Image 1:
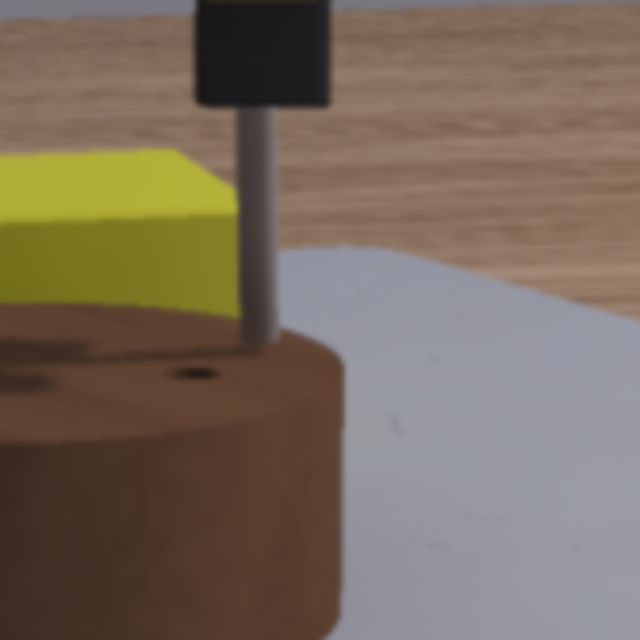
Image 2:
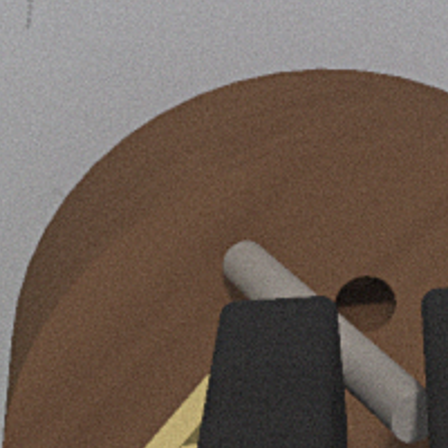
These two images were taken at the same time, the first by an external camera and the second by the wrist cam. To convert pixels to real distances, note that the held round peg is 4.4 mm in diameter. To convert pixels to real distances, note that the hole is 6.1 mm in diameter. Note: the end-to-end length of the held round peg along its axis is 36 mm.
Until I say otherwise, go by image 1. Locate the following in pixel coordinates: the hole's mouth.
(192, 373)
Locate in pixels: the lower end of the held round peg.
(259, 336)
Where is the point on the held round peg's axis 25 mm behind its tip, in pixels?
(256, 130)
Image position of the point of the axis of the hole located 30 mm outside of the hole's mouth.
(192, 92)
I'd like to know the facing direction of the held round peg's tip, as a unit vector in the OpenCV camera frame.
[0.06, 0.86, 0.51]
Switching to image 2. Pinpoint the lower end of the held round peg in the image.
(244, 262)
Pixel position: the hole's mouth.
(365, 304)
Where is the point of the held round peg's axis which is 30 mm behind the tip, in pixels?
(383, 387)
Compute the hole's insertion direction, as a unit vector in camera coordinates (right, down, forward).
[-0.11, -0.41, 0.90]
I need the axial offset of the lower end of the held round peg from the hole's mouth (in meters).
0.002 m
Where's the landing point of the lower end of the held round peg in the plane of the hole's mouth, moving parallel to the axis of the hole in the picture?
(242, 255)
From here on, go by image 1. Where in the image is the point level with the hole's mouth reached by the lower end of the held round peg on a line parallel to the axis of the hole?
(259, 351)
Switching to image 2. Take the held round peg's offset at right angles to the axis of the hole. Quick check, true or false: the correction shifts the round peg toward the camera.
False
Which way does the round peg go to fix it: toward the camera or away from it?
Away from the camera, 8 mm.
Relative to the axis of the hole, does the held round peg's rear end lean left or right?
right
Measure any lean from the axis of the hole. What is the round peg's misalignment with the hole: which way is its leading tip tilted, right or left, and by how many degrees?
Left, 17 degrees
